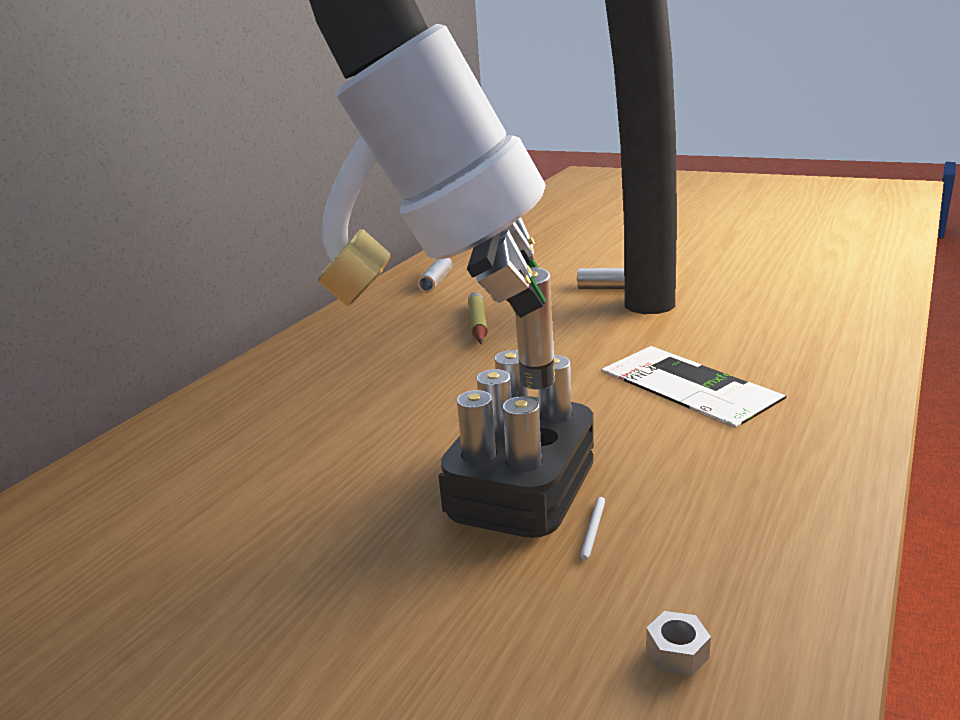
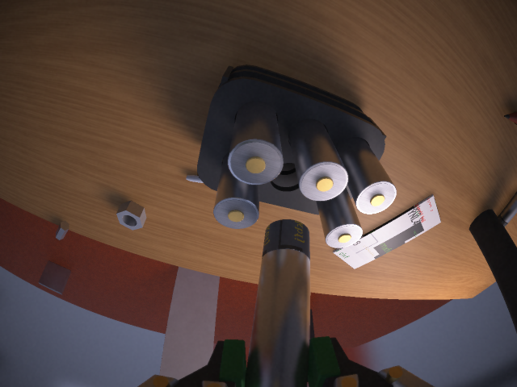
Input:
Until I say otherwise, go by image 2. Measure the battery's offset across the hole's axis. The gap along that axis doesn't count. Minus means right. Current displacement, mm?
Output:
4.1 mm
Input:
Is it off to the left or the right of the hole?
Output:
left
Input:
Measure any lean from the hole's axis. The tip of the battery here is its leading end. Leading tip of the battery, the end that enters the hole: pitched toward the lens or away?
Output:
Away
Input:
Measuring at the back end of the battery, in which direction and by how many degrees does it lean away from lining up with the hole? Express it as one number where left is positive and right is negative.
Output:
+7°
